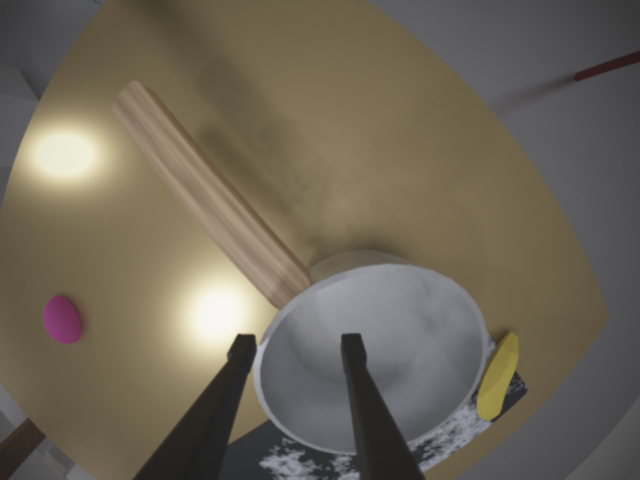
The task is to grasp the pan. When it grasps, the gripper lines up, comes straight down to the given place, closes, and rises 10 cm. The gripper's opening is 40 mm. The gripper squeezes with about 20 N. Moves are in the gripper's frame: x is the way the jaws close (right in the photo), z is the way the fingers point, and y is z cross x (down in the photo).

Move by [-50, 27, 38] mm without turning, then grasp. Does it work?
No.

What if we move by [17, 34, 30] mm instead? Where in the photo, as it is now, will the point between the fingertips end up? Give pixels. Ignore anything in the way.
[330, 364]

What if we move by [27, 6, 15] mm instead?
[351, 338]
